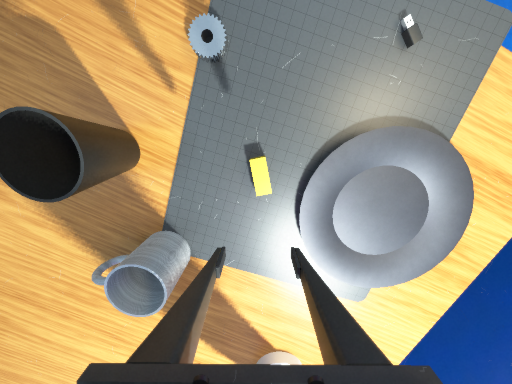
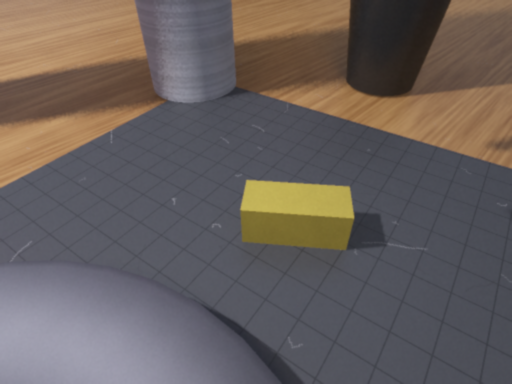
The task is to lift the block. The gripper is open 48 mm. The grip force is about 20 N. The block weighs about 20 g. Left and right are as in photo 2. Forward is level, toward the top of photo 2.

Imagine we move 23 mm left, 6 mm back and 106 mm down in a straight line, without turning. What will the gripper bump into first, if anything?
Nothing
